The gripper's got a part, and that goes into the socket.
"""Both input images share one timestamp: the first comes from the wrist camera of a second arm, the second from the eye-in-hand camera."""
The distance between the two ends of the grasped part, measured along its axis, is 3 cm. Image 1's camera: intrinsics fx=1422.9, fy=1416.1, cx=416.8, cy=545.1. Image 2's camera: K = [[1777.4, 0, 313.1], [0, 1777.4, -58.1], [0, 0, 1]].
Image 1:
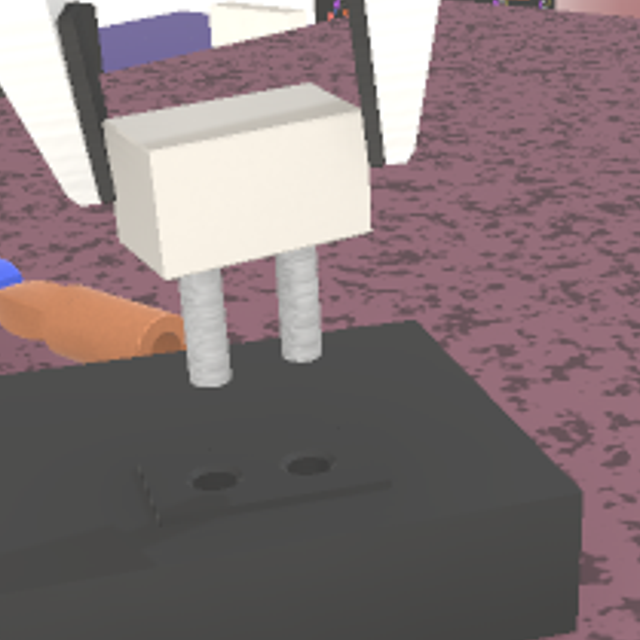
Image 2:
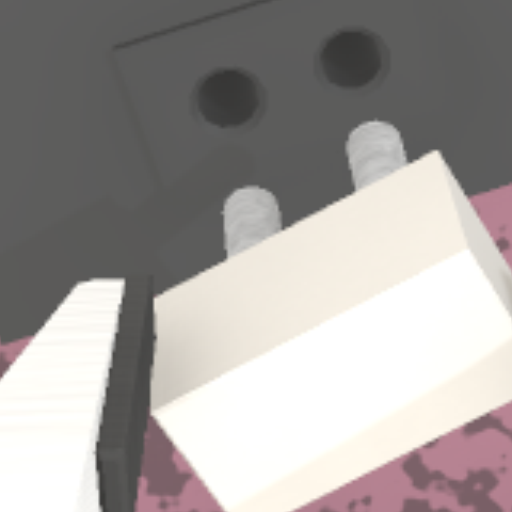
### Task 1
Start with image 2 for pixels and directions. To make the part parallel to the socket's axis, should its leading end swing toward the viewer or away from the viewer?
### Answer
away

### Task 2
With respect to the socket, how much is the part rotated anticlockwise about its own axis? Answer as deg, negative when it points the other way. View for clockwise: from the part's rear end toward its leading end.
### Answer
12

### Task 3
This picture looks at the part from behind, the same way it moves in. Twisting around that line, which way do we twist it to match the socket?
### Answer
Clockwise.

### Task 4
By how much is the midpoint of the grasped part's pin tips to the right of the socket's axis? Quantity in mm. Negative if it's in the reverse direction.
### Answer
0.1

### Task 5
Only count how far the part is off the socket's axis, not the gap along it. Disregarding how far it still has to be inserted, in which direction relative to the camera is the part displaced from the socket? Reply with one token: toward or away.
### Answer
away

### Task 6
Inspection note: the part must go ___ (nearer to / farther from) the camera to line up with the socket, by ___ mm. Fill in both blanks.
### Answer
Nearer to, 2.4 mm

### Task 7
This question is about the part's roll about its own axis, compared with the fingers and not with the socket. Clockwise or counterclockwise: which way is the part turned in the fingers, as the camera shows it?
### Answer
counterclockwise

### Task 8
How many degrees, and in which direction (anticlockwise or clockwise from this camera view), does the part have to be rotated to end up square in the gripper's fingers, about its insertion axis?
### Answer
27°, clockwise
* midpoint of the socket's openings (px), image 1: [262, 469]
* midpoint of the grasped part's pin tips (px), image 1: [257, 365]
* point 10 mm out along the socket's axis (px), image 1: [256, 396]
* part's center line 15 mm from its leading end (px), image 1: [246, 246]
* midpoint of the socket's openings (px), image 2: [290, 82]
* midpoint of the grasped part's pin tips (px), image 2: [312, 178]
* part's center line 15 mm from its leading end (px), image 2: [330, 278]
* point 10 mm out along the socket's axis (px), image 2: [300, 128]
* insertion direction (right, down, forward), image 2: [-0.10, -0.33, 0.94]
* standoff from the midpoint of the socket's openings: 14.9 mm
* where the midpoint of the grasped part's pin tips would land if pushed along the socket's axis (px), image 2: [296, 105]
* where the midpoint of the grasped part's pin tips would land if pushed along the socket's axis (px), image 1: [265, 477]
